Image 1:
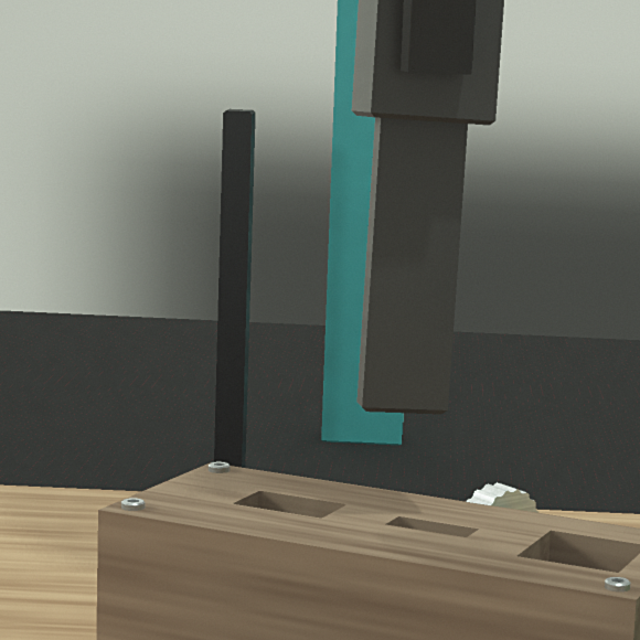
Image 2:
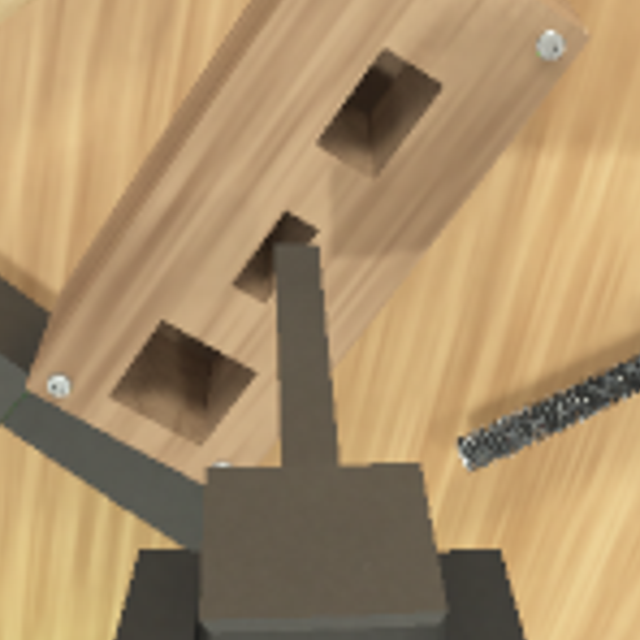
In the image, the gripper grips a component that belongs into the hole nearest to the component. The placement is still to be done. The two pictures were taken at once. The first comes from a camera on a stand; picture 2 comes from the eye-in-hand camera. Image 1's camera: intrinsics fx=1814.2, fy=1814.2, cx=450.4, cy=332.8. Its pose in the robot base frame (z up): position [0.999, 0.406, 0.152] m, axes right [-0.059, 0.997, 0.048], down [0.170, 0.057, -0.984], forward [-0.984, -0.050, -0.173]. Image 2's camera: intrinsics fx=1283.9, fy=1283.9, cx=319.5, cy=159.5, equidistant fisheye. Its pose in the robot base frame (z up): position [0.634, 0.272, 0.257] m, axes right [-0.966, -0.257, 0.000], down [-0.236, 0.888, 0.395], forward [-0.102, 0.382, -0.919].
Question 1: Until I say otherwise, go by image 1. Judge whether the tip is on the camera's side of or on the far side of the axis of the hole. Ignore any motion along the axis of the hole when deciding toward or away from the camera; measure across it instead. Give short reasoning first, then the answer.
Image 1: tip at (401, 411), hole at (432, 526)
Image 2: tip at (296, 289), hole at (275, 258)
Let g be the gap along the axis, d the offset away from image 1's camera, and s the offset to the right in image 1
s ≈ -7.8 mm
In image 1 it looks 24.9 mm out along the axis: 0.96 g + 0.28 d = 24.9
In image 2 it looks 4.1 mm across the axis (right is positive): 0.99 d - 0.12 s = 4.1
Solving: g = 25.0 mm, d = 3.2 mm
Final answer: Far side
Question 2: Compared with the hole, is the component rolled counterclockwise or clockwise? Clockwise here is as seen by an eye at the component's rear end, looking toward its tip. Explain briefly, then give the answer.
Across its tip, its midline runs from (364, 409) to (439, 412)
Matched to the hole, that would run from (367, 406) to (437, 415)
So it's rolled about 33° counterclockwise
Final answer: Counterclockwise
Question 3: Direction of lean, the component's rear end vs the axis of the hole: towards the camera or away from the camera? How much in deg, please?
Away, 3°
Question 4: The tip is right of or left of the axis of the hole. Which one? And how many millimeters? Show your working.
Tip at (401, 411), hole at (432, 526)
Gap along the axis ≈ 25.0 mm
Pushed straight in, it lands at (397, 521)
Its miss has a component of 35.2 px left
Scale that way ≈ 4.53 px/mm
Offset = 35.2 / 4.53 = 7.8 mm
Final answer: Left, 7.8 mm
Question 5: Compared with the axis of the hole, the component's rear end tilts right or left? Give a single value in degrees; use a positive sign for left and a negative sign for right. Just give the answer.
-1
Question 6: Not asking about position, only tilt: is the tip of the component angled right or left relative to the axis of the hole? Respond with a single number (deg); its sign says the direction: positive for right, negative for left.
-1
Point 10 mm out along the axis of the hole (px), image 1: (434, 482)
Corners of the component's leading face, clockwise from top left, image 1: (362, 407), (436, 410), (441, 414), (366, 411)
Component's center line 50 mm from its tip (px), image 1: (417, 183)
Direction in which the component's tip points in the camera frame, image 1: [-0.07, 0.99, 0.12]
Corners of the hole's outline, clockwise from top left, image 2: (285, 209), (319, 230), (264, 304), (231, 285)
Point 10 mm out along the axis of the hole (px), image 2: (273, 283)
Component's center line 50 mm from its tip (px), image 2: (308, 474)
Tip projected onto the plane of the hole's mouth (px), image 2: (299, 225)
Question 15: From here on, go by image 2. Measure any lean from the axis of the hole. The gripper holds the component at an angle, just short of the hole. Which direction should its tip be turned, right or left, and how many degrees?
Right, 3 degrees
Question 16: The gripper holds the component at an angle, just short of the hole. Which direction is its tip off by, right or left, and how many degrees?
Left, 3 degrees
